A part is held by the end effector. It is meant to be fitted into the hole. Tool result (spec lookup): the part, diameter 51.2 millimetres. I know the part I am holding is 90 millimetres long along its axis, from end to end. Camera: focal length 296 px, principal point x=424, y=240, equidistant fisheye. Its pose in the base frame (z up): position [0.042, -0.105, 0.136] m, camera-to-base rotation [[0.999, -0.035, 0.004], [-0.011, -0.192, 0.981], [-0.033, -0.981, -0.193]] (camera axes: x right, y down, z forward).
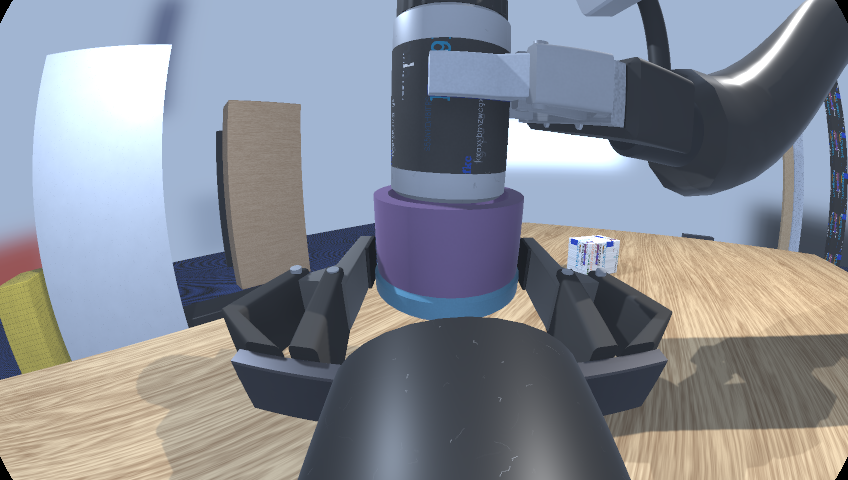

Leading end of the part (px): x=447, y=190
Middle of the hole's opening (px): x=448, y=191
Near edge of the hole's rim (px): x=448, y=205
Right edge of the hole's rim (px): x=508, y=193
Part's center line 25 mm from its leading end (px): x=449, y=135
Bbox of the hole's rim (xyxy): [387, 181, 509, 205]
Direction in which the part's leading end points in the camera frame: [-0.02, 0.93, 0.37]
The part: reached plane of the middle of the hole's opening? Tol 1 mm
Yes
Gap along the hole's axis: 0.9 mm
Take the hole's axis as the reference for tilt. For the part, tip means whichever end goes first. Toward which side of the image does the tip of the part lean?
Left
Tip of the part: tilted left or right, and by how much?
Left by 2°
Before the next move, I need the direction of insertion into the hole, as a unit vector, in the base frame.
[-0.03, 0.16, -0.99]
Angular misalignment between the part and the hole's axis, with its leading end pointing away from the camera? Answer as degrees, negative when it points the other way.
1
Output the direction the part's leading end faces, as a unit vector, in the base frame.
[-0.05, 0.18, -0.98]
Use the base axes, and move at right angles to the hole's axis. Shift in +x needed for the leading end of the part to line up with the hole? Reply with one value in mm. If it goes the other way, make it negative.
0.9
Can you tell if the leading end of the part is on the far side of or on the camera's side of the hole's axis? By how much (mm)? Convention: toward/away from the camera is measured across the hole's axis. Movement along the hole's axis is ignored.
Hard to tell from this view: probably between 9.0 mm to the camera's side and 2.0 mm to the far side. I'd look again from closer, or from another side.
